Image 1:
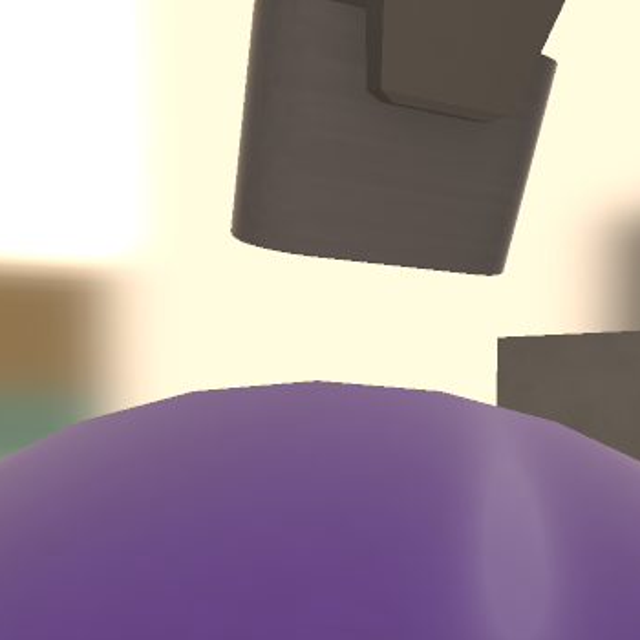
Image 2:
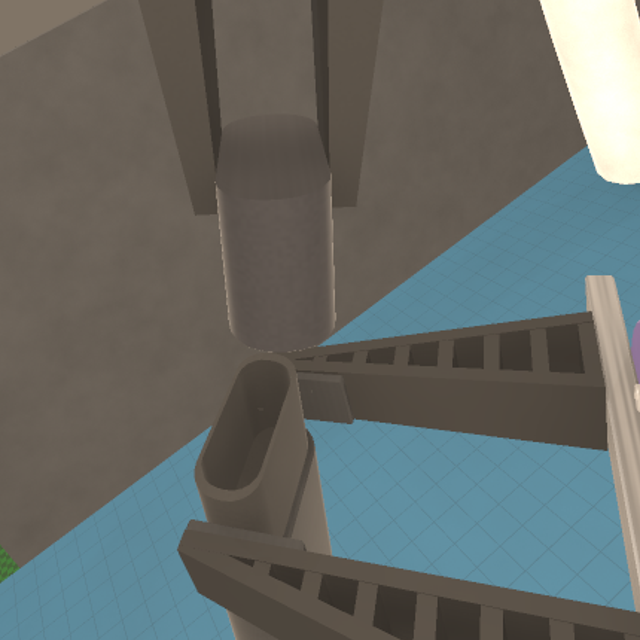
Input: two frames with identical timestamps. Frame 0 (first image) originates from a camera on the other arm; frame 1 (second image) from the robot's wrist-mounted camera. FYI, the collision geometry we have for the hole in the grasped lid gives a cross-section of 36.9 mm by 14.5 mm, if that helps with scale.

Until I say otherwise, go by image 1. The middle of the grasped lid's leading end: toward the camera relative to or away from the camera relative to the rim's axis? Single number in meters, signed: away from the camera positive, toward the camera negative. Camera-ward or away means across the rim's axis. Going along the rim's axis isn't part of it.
-0.0085
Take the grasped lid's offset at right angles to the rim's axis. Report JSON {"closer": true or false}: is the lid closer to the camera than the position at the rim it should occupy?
{"closer": true}
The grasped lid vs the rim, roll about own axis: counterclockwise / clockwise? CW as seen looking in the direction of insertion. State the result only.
Counterclockwise
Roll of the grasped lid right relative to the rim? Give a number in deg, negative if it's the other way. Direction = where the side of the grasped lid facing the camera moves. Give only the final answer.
+19
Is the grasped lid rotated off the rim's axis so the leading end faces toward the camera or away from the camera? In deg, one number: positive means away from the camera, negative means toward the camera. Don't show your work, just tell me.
+1
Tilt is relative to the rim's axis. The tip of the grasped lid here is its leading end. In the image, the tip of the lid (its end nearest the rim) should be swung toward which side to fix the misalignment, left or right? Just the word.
right
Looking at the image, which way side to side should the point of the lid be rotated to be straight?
Right
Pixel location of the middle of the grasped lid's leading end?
(371, 253)
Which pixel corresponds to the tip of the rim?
(316, 432)
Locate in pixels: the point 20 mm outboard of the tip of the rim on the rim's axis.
(316, 317)
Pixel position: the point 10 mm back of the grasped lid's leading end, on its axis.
(384, 180)
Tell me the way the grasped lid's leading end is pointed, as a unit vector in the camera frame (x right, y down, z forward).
[-0.15, 0.91, 0.39]
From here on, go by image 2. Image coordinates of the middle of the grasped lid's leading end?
(279, 283)
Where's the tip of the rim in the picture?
(248, 418)
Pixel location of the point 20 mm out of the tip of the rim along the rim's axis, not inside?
(232, 349)
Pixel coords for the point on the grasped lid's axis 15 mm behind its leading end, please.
(274, 213)
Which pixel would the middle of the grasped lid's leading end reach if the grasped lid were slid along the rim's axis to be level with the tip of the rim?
(298, 394)
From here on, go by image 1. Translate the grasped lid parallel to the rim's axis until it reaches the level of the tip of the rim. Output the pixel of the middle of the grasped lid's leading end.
(366, 451)
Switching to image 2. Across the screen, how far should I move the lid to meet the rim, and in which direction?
11.3 mm to the left
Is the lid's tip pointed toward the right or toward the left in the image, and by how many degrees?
Toward the left, 5°
